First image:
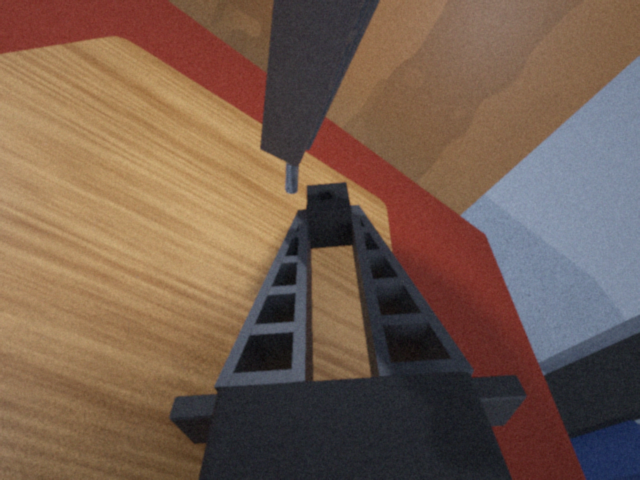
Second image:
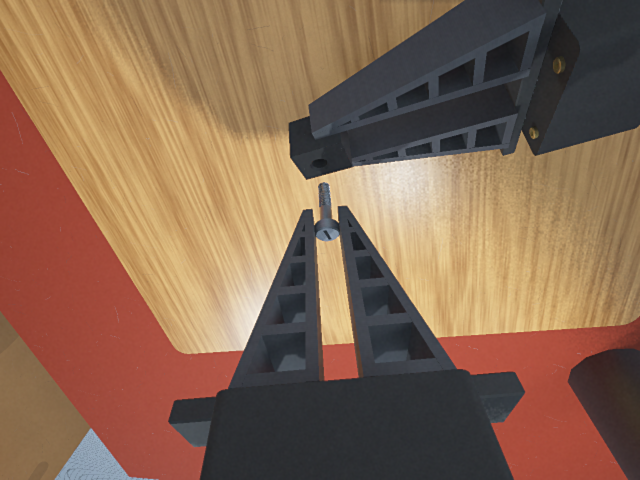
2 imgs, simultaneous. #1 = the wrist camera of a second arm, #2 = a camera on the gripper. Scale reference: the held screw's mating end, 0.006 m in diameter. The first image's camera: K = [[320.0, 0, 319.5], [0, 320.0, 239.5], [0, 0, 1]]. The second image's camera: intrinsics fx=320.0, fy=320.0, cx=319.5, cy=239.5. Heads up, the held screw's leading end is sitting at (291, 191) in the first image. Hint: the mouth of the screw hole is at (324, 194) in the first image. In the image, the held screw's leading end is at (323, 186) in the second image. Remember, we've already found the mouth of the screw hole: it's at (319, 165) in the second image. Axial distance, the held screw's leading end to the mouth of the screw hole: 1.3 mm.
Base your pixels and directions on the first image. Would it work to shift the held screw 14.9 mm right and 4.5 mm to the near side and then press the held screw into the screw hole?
No. Tilt the held screw's back end 10° left and 3° to the far side, pivoting on its tip. Then make that move, and guide it straight in.
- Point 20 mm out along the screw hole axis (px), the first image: (321, 152)
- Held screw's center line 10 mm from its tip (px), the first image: (292, 171)
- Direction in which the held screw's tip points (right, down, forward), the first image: [-0.09, 0.76, 0.65]
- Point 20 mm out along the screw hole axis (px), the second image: (323, 202)
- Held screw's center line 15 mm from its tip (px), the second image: (325, 209)
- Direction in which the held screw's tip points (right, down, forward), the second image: [-0.05, -0.83, 0.56]
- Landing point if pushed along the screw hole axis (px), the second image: (323, 183)
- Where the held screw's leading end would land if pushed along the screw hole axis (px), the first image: (291, 193)
